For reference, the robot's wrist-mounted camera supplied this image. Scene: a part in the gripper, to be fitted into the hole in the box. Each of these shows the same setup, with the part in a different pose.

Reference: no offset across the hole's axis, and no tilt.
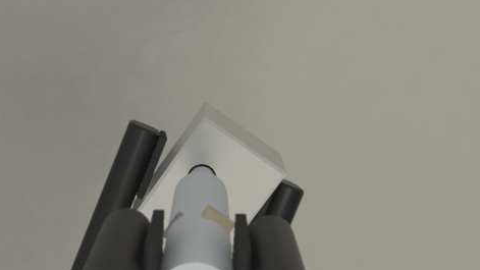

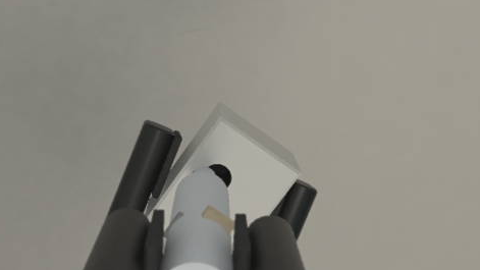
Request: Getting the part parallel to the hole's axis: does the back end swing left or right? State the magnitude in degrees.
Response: 0 degrees
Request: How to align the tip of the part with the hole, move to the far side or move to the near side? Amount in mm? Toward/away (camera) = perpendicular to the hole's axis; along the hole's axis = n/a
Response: 0.2 mm to the far side

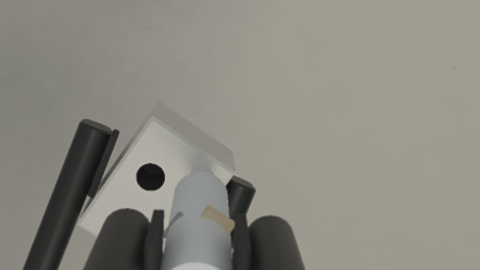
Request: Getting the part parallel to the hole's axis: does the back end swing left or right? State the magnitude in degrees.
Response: 1 degree right
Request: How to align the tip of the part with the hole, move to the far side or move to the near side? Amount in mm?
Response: 2.1 mm to the far side

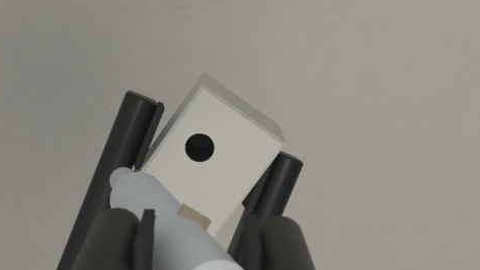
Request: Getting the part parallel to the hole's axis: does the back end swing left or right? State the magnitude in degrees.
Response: 18 degrees left
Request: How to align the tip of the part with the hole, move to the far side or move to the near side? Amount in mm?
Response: 11.8 mm to the near side

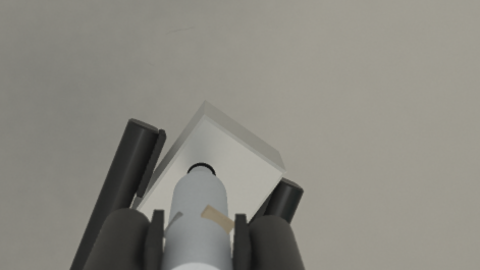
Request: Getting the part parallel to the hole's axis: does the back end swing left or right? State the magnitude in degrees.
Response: 0 degrees
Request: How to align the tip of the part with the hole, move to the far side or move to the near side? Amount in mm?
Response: 0.4 mm to the near side

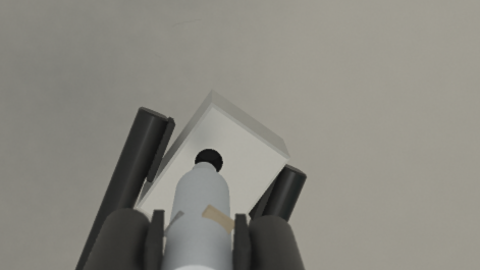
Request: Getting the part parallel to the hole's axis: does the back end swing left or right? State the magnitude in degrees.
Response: 0 degrees
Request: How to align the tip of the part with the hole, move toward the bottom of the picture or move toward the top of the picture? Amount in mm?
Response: 0.7 mm up

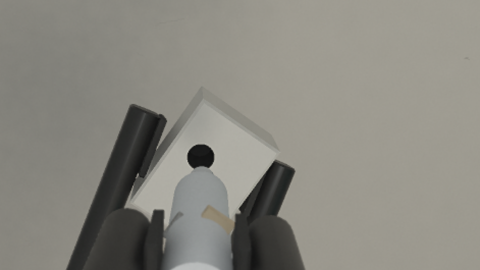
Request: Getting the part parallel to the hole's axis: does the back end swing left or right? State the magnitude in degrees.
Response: 2 degrees right
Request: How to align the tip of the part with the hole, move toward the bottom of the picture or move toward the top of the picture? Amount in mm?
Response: 2.1 mm up

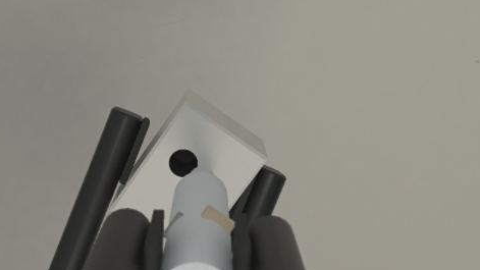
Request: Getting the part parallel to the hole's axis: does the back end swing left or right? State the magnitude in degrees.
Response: 0 degrees
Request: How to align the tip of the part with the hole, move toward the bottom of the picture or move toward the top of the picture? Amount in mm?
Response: 3.2 mm up
